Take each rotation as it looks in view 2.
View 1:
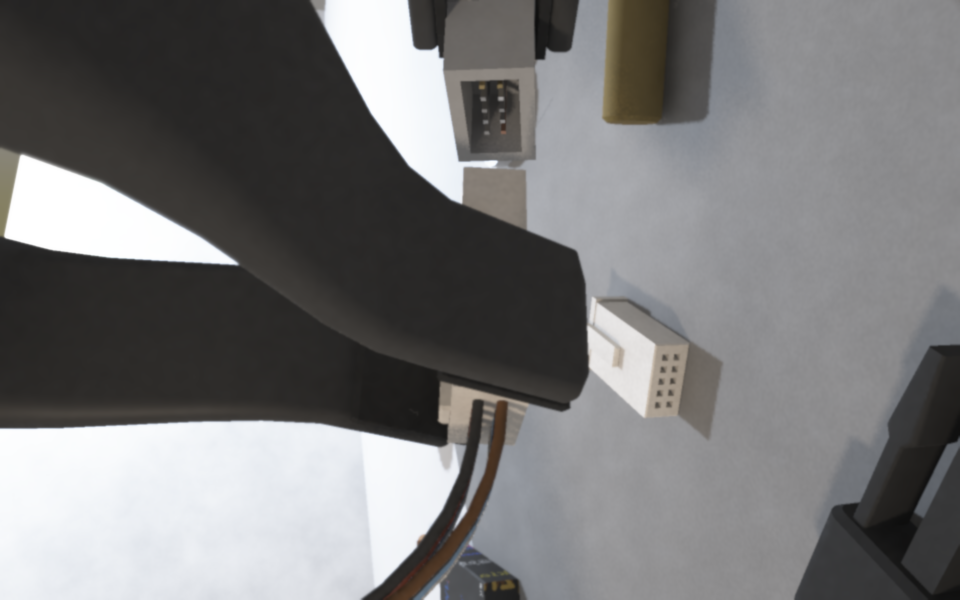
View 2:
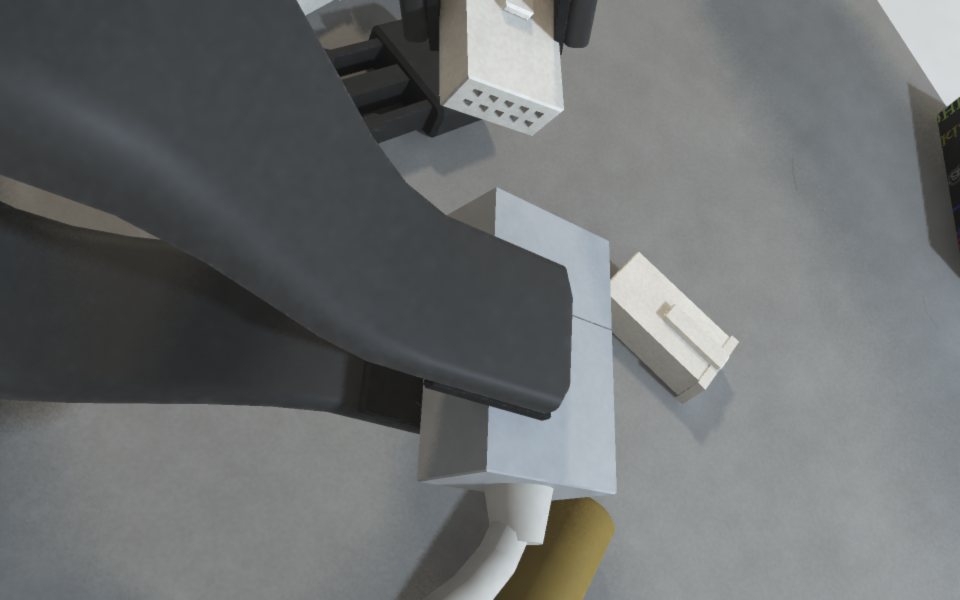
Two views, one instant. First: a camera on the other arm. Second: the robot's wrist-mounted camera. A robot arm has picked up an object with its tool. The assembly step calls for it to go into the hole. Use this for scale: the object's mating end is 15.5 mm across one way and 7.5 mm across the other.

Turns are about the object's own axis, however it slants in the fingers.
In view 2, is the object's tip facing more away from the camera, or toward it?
toward
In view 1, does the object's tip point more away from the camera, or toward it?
away
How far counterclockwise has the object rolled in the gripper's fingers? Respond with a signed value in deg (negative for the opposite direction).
-32
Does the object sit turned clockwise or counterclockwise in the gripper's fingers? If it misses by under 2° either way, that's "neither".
clockwise
